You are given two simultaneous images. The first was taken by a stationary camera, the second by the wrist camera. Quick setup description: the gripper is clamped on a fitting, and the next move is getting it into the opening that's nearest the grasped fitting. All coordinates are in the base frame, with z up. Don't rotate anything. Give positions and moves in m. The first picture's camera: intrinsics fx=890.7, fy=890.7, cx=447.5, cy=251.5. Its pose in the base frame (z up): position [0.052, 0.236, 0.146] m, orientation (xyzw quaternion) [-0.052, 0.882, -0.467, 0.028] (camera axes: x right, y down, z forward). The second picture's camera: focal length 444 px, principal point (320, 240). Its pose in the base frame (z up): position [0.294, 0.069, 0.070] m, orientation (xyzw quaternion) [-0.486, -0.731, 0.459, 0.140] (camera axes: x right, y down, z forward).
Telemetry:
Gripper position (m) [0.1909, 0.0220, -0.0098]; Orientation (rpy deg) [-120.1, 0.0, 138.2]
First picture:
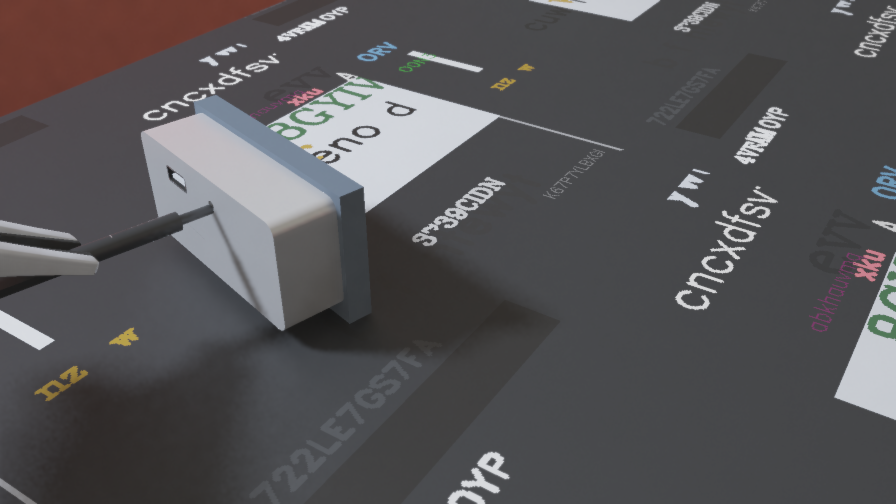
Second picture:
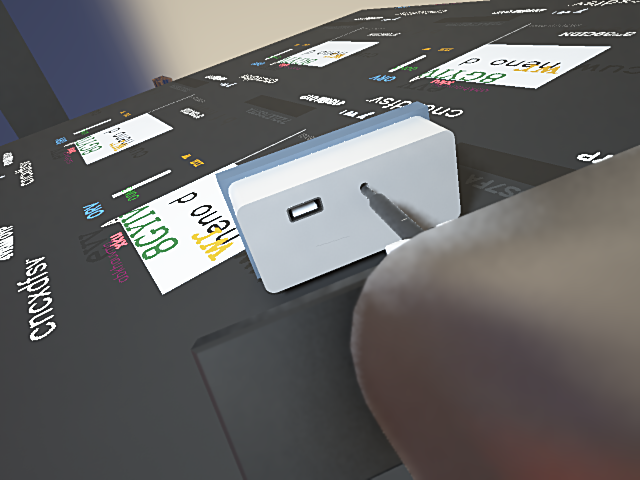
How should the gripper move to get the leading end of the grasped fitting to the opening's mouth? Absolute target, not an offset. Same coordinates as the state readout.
[0.1908, 0.0219, -0.0088]
